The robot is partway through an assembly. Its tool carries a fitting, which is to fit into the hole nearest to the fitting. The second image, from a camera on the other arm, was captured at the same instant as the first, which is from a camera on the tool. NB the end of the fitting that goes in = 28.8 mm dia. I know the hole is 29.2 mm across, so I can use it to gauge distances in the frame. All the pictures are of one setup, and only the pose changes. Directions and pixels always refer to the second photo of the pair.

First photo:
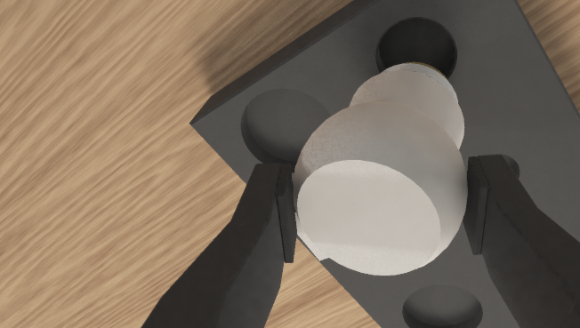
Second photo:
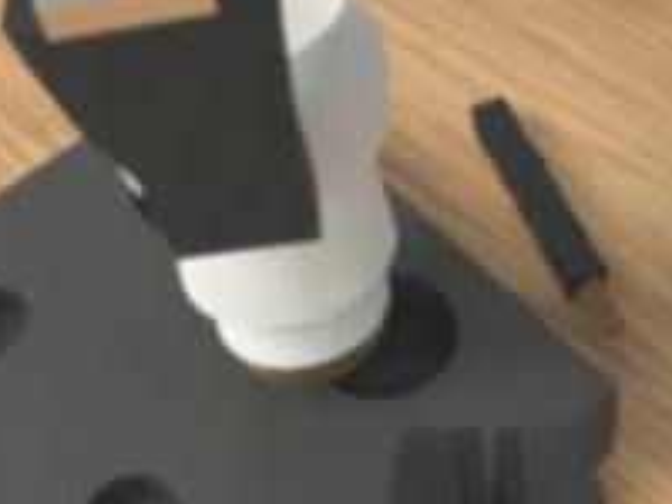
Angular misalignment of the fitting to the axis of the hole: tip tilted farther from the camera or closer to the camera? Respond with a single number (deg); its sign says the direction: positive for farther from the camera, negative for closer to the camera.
-10
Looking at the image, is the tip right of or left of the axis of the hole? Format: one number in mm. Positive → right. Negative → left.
-14
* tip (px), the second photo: x=311, y=334
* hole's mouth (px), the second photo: x=383, y=334
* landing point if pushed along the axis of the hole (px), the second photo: x=315, y=346
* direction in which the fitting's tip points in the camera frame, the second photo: [0.11, 0.68, 0.72]

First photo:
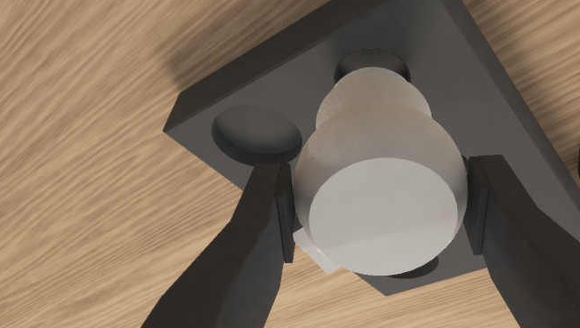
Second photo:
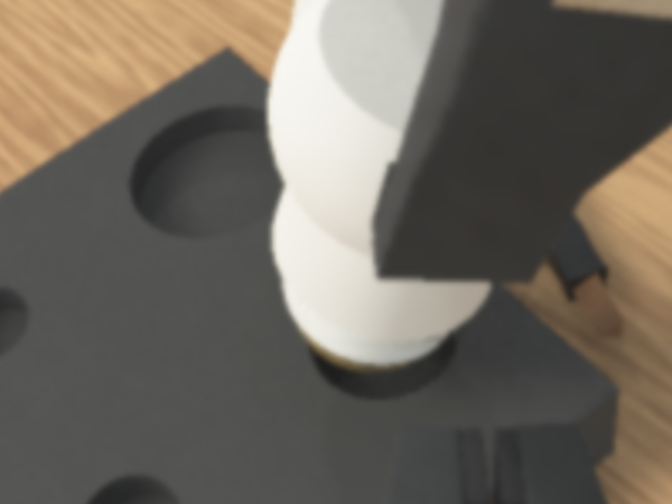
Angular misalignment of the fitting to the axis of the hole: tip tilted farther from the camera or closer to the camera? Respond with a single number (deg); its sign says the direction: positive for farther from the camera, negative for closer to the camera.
6
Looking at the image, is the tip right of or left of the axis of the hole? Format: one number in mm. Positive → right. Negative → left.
-3
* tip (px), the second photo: x=365, y=310
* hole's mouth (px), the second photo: x=383, y=334
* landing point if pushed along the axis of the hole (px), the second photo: x=371, y=335
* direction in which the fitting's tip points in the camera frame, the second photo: [-0.23, 0.50, 0.83]

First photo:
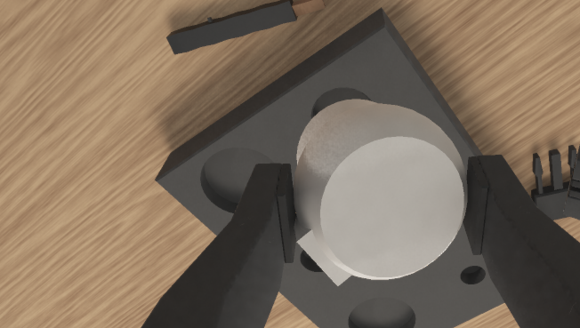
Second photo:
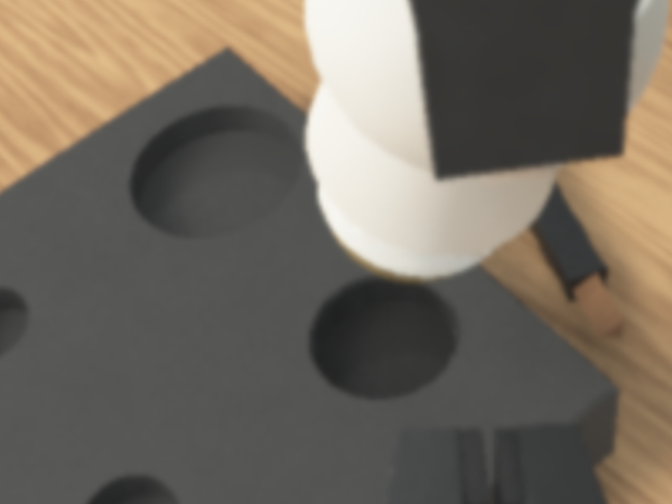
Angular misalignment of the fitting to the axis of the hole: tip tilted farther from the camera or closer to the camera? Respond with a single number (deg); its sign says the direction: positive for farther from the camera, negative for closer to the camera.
13
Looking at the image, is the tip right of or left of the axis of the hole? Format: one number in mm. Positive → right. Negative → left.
8
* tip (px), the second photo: x=407, y=213
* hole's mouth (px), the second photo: x=383, y=334
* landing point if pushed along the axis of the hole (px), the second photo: x=425, y=328
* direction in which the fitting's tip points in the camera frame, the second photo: [-0.22, 0.39, 0.89]

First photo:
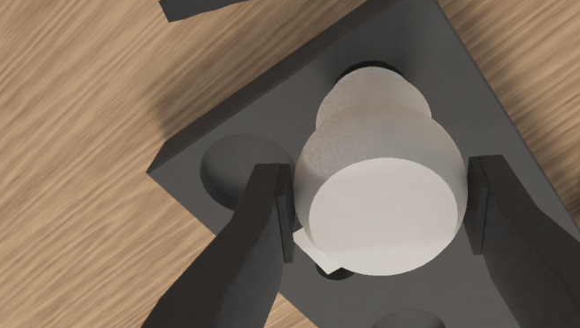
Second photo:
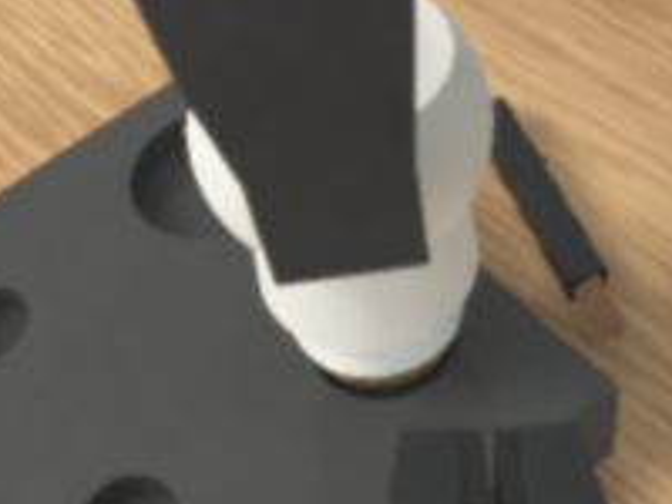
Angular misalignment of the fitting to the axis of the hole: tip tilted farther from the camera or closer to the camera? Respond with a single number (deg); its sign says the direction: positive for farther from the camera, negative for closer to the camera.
0
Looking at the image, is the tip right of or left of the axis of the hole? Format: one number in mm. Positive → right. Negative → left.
0
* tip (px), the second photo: x=382, y=328
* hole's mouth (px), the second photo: x=383, y=334
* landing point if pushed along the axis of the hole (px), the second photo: x=383, y=334
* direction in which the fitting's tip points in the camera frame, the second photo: [0.06, 0.55, 0.83]

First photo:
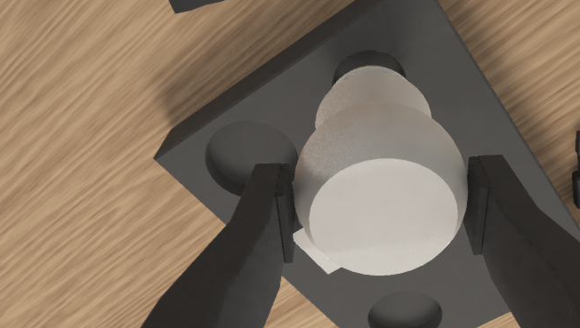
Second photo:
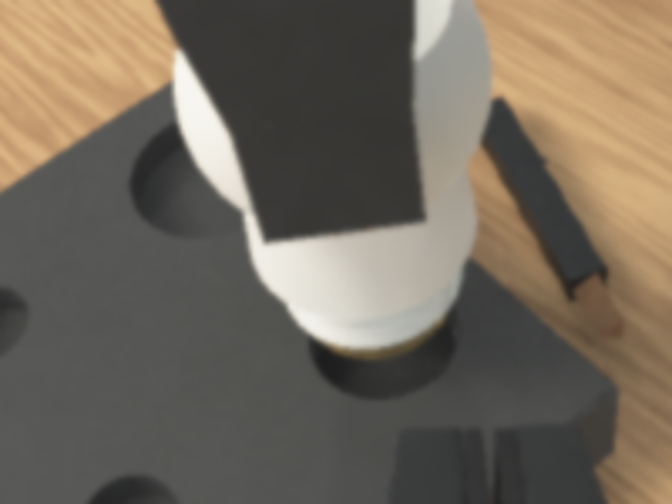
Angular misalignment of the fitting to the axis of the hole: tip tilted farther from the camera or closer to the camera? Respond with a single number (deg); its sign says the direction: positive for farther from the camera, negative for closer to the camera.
0
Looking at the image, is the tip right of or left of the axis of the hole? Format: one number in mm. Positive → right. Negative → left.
0
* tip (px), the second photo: x=377, y=299
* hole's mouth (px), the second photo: x=383, y=334
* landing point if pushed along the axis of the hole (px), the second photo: x=384, y=334
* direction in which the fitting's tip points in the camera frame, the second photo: [0.06, 0.55, 0.83]
